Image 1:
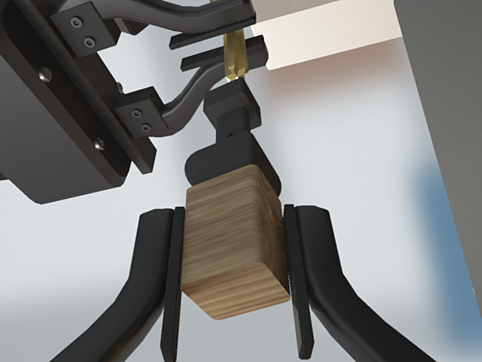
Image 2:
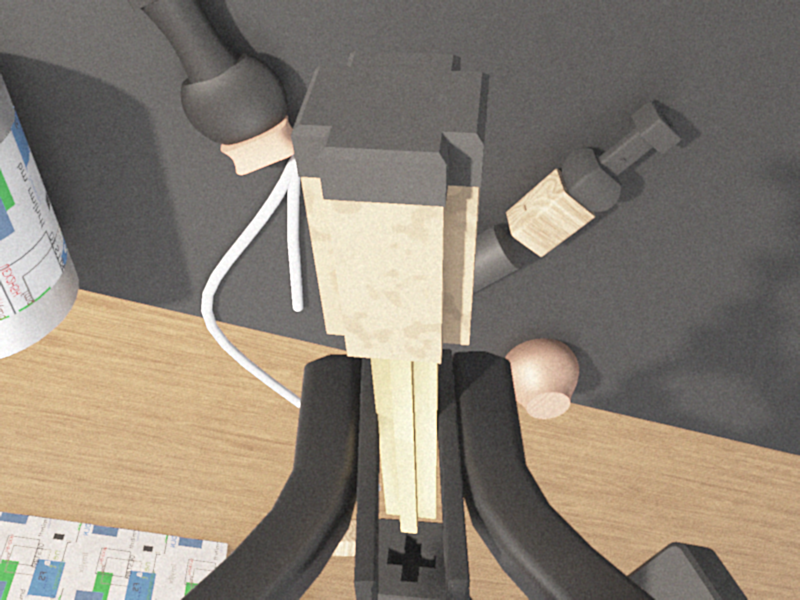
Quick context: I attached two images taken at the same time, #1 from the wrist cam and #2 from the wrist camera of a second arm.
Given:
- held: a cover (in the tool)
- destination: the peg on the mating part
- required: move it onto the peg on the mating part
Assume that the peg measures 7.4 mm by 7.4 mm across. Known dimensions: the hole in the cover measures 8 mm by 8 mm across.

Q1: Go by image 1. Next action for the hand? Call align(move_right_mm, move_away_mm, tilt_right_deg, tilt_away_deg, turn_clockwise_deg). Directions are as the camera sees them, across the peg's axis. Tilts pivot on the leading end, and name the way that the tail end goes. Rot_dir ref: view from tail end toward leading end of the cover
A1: align(2.1, -0.9, 1, 1, -1)

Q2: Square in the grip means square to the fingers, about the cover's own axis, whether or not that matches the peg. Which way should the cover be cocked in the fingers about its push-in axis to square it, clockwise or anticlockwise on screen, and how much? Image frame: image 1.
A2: clockwise, 26°

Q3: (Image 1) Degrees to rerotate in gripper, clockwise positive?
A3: +26°

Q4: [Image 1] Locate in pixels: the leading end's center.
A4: [232, 101]

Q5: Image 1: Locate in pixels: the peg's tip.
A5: [237, 76]

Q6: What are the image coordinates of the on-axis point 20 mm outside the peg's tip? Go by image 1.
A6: [240, 114]

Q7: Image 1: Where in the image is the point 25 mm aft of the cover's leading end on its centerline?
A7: [233, 155]

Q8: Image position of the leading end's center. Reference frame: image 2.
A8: [411, 557]

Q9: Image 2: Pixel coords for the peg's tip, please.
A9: [411, 512]

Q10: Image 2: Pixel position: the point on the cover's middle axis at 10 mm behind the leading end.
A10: [414, 581]

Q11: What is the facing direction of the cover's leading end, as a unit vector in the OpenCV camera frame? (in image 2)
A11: [-0.06, -0.68, -0.73]

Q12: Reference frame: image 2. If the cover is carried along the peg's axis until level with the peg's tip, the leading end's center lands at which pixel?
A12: [410, 526]

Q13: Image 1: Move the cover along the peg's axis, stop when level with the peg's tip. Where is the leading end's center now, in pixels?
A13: [231, 79]
